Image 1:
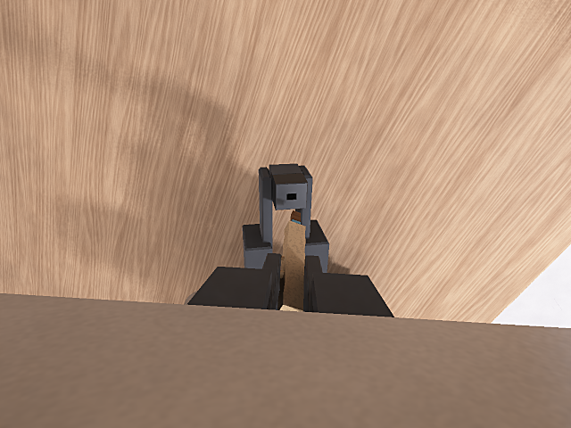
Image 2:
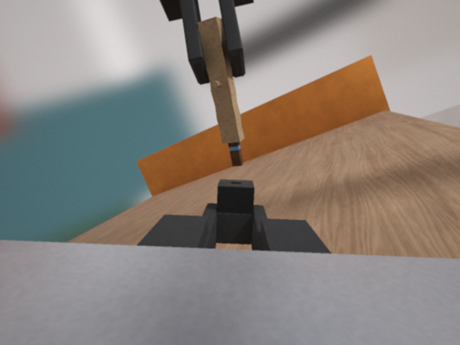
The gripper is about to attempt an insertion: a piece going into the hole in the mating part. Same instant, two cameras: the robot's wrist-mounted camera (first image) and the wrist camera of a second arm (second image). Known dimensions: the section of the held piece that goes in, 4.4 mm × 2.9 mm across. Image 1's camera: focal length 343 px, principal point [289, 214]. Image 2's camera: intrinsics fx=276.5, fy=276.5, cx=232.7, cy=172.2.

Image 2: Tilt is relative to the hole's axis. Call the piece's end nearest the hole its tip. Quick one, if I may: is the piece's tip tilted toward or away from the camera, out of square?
Away
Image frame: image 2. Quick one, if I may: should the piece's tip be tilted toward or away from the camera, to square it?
Toward
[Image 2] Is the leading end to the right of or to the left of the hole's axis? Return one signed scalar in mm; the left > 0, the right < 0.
-1
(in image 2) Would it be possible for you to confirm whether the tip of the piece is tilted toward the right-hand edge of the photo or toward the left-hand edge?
It is tilted toward the right-hand edge.
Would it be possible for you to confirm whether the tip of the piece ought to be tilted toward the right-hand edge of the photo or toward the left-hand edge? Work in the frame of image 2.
It ought to be tilted toward the left-hand edge.
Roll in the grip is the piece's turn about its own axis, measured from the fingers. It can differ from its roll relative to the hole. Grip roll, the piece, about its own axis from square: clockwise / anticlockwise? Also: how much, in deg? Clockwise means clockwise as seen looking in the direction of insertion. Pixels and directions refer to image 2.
Unclear from this view: somewhere between 29° clockwise and 2° anticlockwise. A closer look or another angle would help.
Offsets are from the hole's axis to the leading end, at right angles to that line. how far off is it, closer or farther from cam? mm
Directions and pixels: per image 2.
closer, 5 mm
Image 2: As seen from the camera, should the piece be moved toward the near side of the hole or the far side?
far
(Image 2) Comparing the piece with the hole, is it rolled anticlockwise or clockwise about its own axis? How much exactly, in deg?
Can't tell exactly from this view: somewhere between 38° clockwise and 6° clockwise. I'd look again from closer, or from another side.
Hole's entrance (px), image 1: [291, 196]
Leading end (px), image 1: [295, 213]
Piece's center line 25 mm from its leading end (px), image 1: [293, 246]
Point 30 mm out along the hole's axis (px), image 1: [303, 226]
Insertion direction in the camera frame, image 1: [-0.18, -0.49, 0.85]
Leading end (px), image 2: [238, 165]
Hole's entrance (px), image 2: [236, 182]
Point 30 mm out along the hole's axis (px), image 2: [238, 120]
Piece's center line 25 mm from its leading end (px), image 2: [227, 111]
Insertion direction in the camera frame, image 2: [-0.04, 0.99, 0.17]
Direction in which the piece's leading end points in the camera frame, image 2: [0.19, 0.94, 0.30]
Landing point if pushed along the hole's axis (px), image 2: [237, 185]
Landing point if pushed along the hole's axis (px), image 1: [292, 205]
